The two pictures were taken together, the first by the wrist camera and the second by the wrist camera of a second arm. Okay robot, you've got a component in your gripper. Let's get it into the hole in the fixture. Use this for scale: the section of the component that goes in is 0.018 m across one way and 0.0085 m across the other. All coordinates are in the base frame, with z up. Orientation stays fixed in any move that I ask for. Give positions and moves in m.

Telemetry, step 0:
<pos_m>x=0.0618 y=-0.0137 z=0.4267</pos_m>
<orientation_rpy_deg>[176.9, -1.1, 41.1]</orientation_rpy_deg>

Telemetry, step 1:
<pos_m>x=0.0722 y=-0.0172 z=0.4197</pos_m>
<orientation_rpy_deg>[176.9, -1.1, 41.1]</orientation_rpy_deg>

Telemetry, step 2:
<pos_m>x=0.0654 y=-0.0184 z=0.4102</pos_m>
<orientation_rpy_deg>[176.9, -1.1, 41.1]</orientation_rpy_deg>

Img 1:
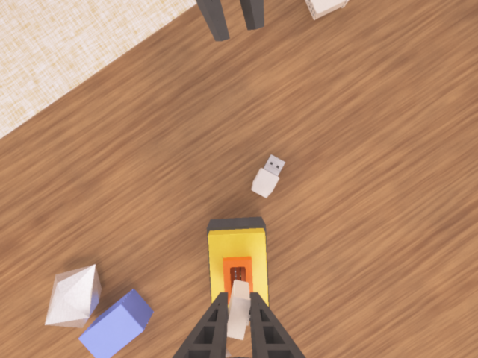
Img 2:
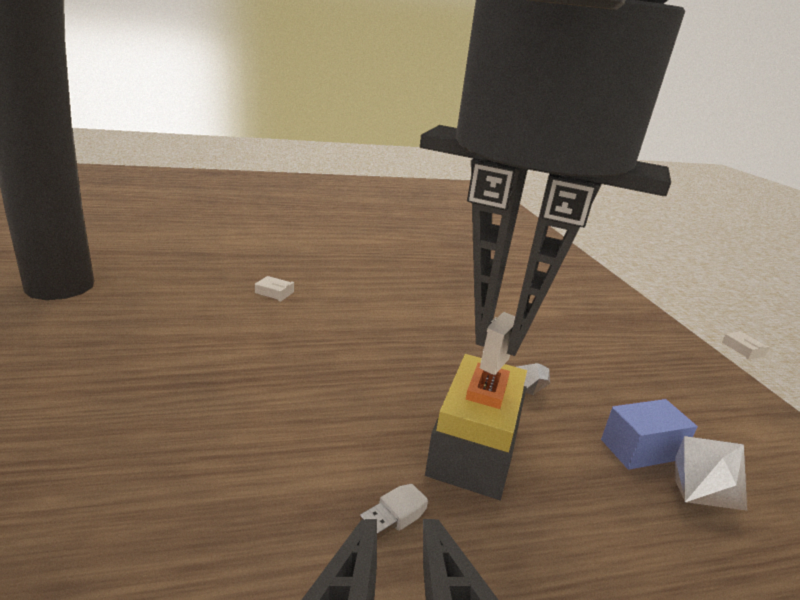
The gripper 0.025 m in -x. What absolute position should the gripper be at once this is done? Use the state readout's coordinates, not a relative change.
x=0.0404 y=-0.0184 z=0.4102

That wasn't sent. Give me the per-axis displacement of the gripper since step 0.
x=0.0036 y=-0.0047 z=-0.0165
